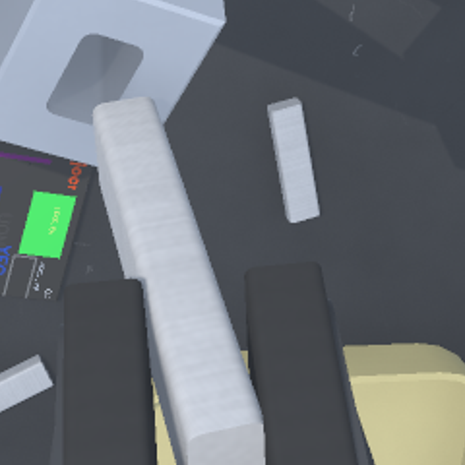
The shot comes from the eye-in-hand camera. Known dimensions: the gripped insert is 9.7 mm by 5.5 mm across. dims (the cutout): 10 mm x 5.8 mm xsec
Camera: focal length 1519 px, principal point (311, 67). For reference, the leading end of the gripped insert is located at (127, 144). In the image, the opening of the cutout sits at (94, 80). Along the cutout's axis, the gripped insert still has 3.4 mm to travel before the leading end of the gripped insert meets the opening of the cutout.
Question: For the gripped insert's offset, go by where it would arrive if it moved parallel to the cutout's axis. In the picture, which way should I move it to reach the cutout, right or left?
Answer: left

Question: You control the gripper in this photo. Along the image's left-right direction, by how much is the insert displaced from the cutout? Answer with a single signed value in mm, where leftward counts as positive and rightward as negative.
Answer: -2.6 mm

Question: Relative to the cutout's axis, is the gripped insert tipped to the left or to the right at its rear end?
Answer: right

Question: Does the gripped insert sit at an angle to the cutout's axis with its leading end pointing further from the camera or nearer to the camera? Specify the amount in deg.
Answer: further, 7.1°

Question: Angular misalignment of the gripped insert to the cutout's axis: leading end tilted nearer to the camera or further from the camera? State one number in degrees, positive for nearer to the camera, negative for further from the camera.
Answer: -7.1

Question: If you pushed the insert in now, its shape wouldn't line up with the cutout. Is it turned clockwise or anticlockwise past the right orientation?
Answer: It's turned anticlockwise past it.

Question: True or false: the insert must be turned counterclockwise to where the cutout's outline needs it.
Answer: False

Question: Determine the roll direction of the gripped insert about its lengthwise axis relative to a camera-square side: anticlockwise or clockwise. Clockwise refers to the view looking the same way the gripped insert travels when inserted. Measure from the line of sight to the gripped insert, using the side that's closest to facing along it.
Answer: clockwise

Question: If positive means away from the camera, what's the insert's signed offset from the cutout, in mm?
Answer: +4.6 mm

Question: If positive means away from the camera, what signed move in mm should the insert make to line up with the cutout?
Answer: -4.6 mm

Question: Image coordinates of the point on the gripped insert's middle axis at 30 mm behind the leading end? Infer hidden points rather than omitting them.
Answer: (202, 391)

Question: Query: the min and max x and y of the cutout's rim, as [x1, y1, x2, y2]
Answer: [47, 33, 142, 125]

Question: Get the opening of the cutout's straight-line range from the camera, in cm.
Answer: 13.3 cm

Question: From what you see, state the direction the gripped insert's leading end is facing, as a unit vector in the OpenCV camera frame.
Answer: [-0.28, -0.55, 0.79]

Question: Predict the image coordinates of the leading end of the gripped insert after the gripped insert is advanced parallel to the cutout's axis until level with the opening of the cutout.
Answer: (126, 118)

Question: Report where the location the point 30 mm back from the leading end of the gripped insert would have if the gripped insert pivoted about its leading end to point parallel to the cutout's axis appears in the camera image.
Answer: (141, 432)
